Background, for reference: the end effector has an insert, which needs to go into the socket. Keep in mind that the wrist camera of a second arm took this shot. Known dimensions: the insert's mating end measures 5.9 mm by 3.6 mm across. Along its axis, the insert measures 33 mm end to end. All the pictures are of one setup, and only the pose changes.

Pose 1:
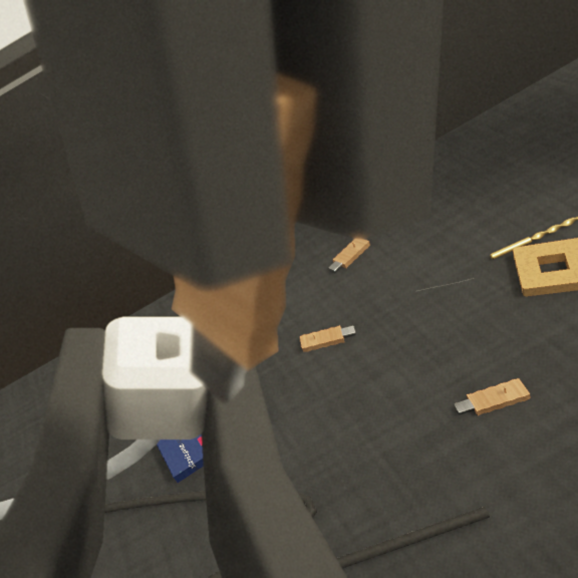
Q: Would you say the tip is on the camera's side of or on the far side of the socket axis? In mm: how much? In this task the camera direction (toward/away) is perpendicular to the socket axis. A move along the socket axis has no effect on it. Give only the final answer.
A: Camera's side, 26.3 mm
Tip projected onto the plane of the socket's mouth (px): (205, 493)
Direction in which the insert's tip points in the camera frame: [0.01, 0.77, 0.64]

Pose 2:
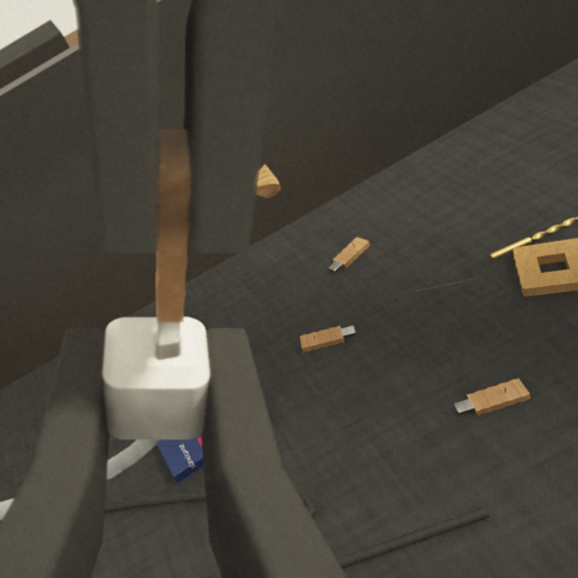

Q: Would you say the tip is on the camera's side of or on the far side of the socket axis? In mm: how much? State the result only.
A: 0.0 mm
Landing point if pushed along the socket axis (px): (168, 344)
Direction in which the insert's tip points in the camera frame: [0.00, 0.75, 0.66]

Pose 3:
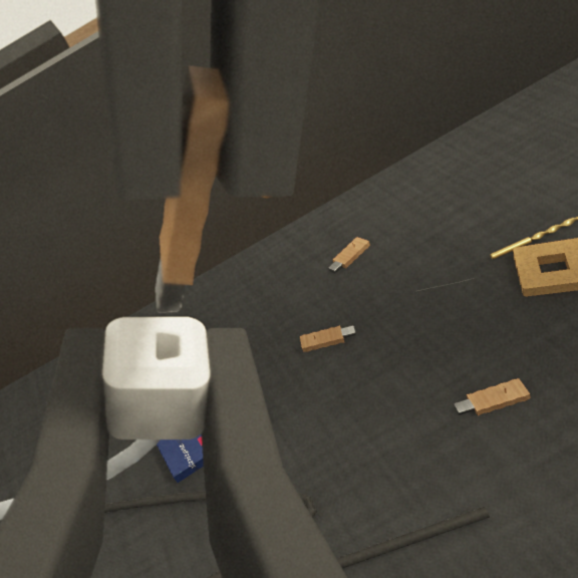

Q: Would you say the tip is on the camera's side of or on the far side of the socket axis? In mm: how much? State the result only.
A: Camera's side, 2.5 mm
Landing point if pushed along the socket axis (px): (166, 355)
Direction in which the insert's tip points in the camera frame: [-0.12, 0.78, 0.62]

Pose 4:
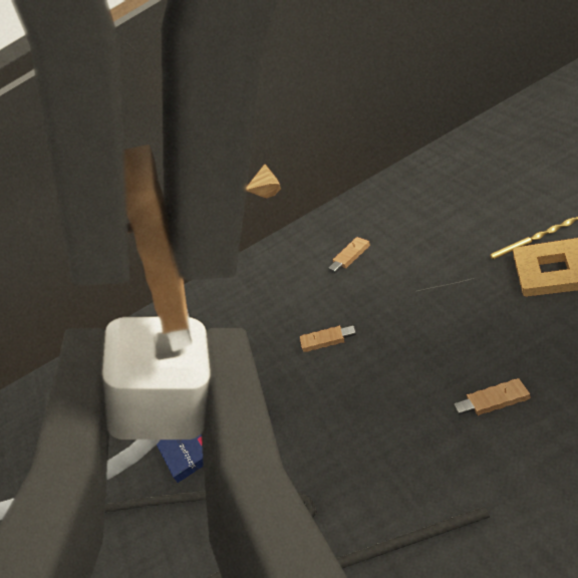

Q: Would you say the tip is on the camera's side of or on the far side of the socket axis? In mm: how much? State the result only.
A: Far side, 0.2 mm
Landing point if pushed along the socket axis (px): (180, 344)
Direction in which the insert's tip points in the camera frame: [0.20, 0.69, 0.70]

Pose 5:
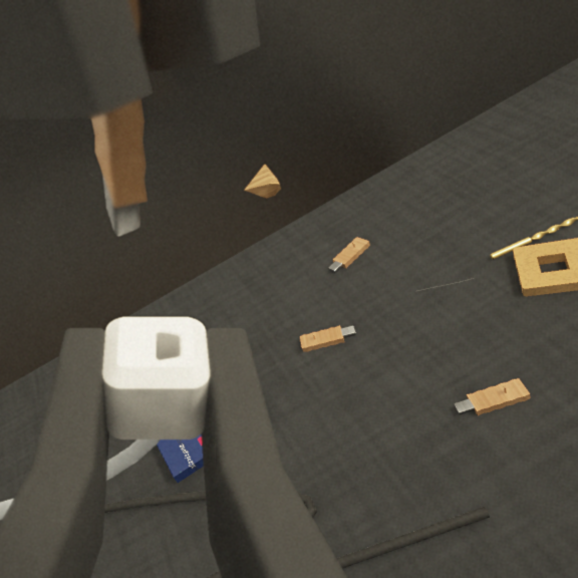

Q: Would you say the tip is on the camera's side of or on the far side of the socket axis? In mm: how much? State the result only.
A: Camera's side, 2.0 mm
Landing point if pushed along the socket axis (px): (128, 353)
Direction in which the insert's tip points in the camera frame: [0.03, 0.62, 0.78]

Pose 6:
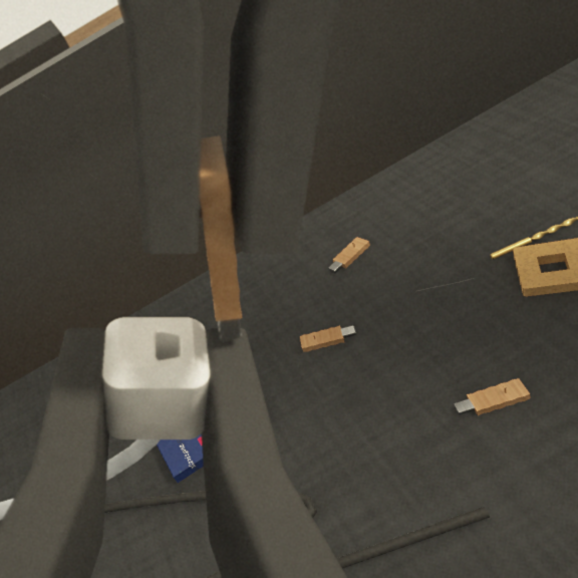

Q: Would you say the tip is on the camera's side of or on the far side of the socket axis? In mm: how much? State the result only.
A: Far side, 4.3 mm
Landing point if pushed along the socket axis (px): (229, 331)
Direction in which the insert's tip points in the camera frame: [0.16, 0.75, 0.65]

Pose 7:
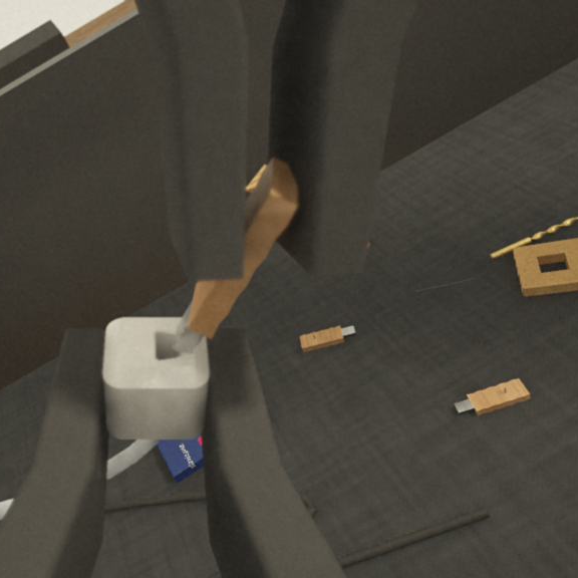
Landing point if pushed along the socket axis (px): (183, 344)
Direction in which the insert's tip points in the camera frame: [-0.36, 0.69, 0.63]

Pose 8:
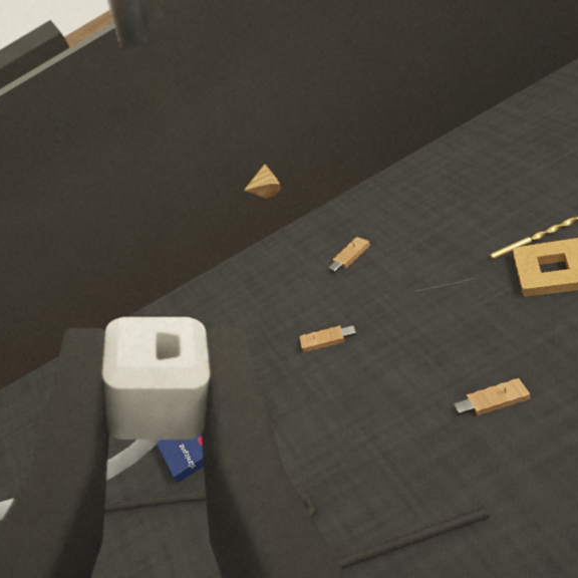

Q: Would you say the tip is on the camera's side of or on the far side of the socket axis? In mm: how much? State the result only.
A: Camera's side, 1.3 mm
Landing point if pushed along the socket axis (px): (146, 349)
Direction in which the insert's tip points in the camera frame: [0.26, 0.72, 0.64]
